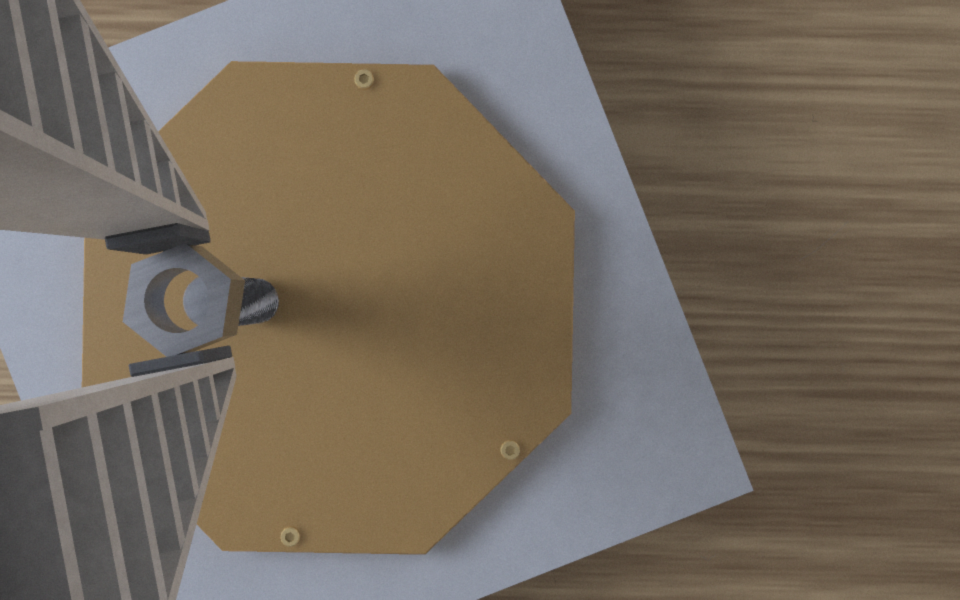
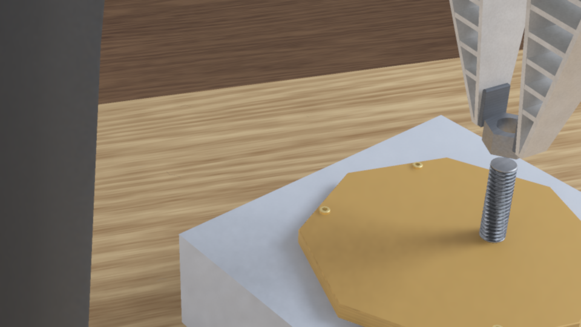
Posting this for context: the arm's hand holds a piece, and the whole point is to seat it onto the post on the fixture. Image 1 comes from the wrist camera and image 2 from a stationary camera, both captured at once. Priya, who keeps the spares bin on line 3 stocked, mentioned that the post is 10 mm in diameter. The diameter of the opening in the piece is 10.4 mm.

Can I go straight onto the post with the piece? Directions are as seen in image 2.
Yes. It's lined up and straight, so push it straight on.

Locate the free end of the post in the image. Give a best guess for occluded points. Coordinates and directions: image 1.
[209, 301]

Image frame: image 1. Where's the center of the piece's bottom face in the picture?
[194, 300]

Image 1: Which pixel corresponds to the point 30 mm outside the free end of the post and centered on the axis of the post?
[141, 301]

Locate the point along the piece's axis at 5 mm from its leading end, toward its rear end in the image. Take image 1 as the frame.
[184, 300]

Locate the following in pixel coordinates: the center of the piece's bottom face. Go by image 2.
[507, 146]

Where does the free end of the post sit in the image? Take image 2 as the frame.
[504, 163]

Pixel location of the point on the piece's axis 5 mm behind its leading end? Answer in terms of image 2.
[509, 133]

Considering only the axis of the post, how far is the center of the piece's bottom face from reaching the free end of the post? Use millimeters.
7.6 mm

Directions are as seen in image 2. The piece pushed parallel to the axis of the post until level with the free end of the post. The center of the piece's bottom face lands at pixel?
[504, 164]

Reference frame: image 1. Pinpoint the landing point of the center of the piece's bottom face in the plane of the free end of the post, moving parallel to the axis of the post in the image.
[209, 300]
